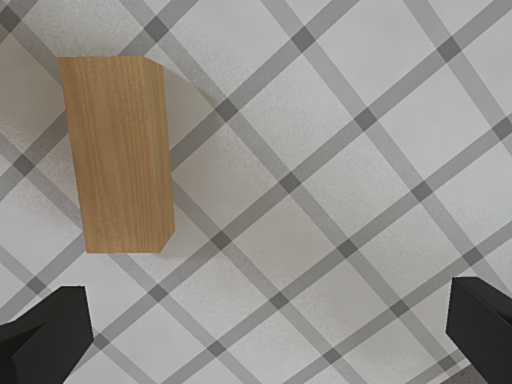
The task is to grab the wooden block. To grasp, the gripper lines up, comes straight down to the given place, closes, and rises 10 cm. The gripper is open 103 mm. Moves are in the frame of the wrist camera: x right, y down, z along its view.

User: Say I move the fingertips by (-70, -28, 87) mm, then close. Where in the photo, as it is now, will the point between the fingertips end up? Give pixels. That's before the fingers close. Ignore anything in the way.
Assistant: (135, 202)

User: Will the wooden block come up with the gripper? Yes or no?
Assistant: Yes

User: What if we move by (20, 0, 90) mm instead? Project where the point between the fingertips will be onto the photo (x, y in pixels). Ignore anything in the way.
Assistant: (296, 252)

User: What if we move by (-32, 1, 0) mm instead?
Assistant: (156, 311)

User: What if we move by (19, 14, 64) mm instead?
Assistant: (301, 291)
